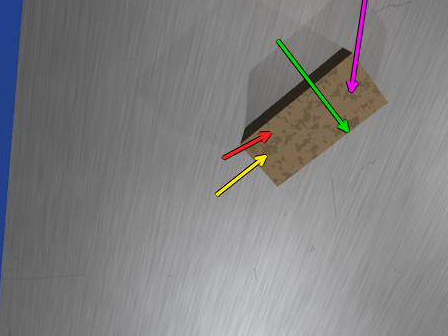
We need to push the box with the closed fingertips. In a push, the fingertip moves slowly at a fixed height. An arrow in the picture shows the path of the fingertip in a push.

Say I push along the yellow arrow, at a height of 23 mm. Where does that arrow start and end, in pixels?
From (217, 194) to (264, 156)

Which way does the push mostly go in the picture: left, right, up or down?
right

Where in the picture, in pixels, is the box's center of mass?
(310, 116)

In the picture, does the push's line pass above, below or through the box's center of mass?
Through it

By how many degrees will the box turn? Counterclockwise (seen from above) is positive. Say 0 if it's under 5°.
0
